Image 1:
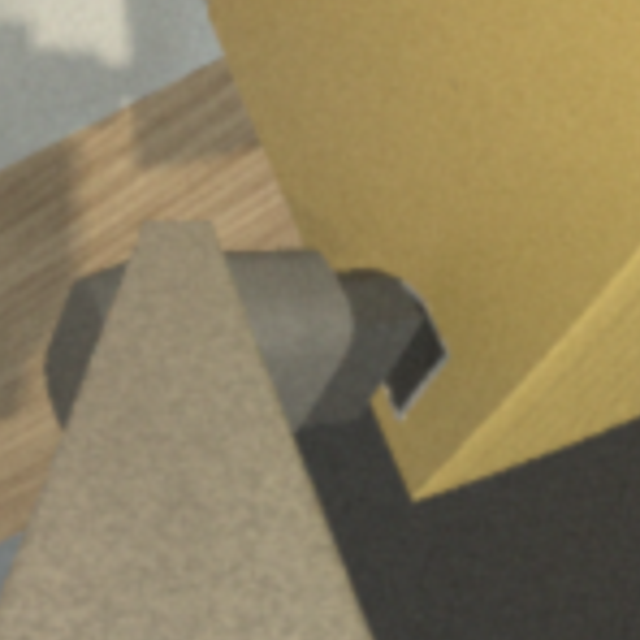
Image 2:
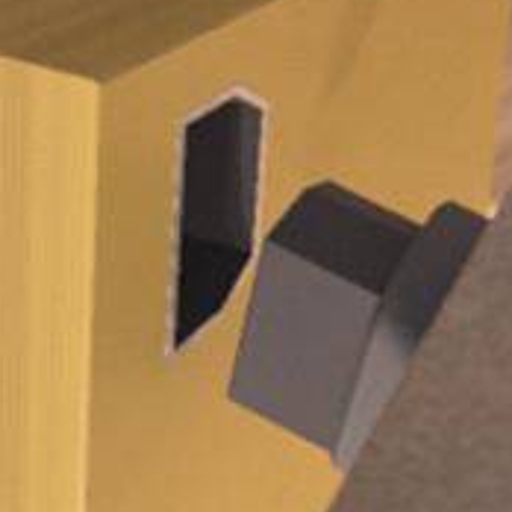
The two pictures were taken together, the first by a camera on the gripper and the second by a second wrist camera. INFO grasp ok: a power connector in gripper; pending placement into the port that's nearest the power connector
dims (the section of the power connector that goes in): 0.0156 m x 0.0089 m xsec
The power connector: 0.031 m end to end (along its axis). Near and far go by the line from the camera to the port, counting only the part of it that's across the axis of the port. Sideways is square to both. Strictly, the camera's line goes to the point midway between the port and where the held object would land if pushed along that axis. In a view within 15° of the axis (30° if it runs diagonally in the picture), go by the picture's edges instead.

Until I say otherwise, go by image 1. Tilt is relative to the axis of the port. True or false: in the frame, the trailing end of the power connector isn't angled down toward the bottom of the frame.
True
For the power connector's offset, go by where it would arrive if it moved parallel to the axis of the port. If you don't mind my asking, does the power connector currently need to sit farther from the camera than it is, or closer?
farther
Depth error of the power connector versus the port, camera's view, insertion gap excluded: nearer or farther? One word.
nearer
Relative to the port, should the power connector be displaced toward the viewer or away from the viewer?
Away from the viewer
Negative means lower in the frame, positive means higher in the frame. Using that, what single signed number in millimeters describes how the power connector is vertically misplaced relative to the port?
+2 mm
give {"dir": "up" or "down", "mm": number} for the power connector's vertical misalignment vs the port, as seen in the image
{"dir": "up", "mm": 2}
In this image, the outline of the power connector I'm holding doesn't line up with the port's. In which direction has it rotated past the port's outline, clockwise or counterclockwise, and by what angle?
Counterclockwise, 13.3°.
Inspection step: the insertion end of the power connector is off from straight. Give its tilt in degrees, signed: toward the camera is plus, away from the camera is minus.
-12.0°
